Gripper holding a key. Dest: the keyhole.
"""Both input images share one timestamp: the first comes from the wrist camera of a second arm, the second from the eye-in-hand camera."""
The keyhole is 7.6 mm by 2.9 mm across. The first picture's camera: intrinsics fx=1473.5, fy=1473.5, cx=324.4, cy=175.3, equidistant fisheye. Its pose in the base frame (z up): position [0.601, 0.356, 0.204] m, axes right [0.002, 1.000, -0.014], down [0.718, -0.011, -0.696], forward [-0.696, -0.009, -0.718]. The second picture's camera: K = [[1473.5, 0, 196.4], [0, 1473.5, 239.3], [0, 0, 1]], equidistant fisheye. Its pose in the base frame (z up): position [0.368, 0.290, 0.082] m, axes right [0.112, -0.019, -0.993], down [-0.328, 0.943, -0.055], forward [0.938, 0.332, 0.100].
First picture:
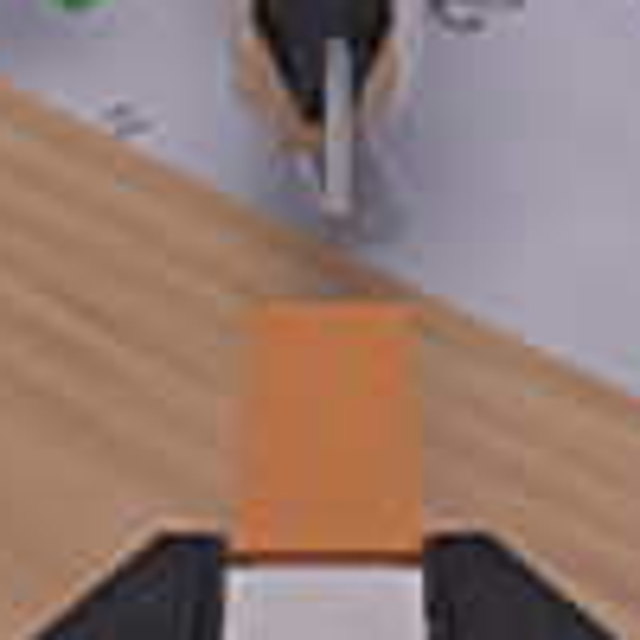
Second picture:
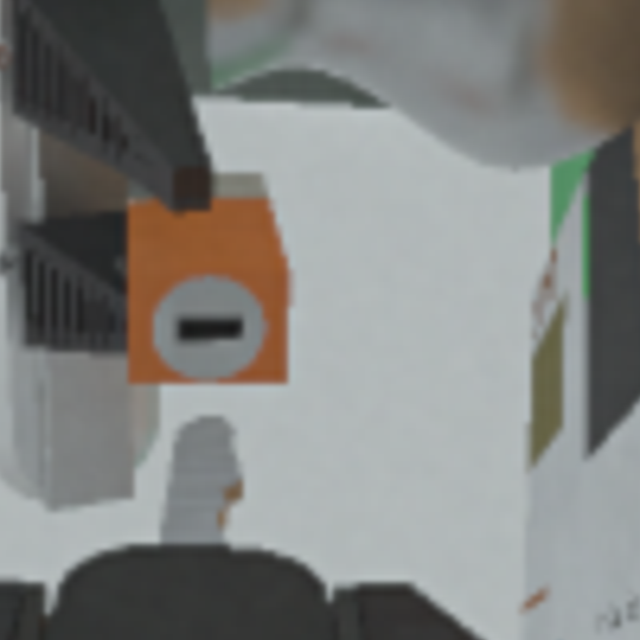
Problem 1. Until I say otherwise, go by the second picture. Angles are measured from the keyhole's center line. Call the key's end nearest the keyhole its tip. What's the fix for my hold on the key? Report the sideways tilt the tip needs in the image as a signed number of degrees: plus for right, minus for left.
-5.6°
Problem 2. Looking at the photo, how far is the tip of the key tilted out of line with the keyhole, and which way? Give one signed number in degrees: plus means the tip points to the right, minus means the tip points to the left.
5.6°
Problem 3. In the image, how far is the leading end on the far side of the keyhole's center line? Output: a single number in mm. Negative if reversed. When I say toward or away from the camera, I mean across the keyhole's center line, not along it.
1
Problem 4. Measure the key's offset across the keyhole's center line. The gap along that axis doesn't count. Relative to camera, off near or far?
Far
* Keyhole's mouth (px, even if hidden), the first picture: (324, 380)
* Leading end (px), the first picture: (338, 221)
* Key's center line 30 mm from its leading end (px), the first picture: (336, 39)
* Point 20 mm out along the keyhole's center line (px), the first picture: (324, 238)
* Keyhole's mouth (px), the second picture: (208, 328)
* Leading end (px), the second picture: (212, 425)
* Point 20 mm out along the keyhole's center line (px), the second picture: (217, 405)
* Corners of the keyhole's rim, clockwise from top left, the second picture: (175, 317), (241, 316), (241, 340), (175, 341)
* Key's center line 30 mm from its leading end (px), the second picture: (195, 587)
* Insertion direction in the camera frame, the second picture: [-0.04, -0.33, 0.94]
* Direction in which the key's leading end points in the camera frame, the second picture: [0.06, -0.33, 0.94]
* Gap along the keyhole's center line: 22 mm
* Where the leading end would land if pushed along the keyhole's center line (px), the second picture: (203, 339)
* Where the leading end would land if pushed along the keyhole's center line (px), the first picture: (339, 375)
